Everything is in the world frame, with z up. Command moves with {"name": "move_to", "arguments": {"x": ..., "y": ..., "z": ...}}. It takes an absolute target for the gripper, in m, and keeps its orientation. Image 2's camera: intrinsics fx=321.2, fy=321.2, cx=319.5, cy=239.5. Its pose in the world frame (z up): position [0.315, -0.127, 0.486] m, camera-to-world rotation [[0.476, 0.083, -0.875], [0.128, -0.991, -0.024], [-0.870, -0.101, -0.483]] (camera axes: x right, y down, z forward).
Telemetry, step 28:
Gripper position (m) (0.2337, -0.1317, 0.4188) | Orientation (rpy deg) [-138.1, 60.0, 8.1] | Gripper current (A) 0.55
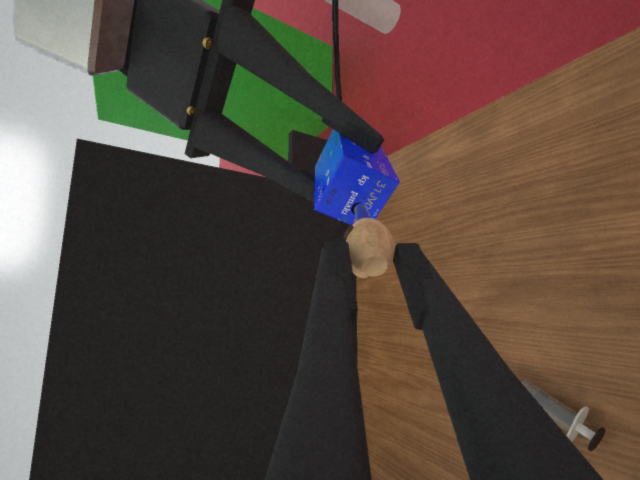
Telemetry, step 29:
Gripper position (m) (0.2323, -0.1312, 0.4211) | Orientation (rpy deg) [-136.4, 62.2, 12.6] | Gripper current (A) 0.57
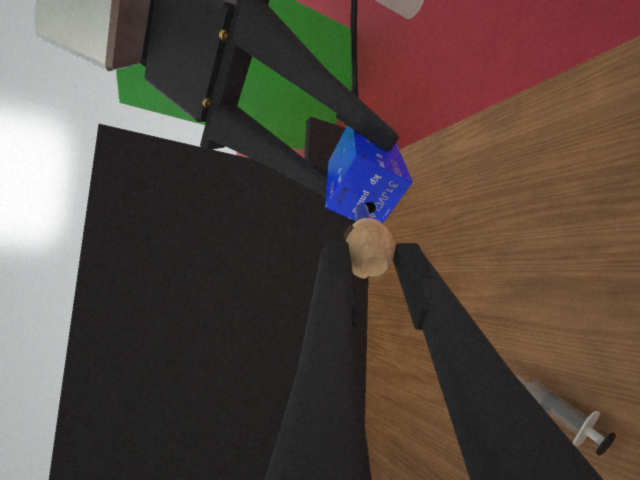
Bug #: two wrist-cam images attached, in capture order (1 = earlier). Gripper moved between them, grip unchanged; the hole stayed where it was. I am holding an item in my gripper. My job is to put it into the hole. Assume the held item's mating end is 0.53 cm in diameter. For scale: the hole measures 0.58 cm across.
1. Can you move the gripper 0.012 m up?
{"name": "move_to", "arguments": {"x": 0.2323, "y": -0.1312, "z": 0.4331}}

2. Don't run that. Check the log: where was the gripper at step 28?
(0.2337, -0.1317, 0.4188)
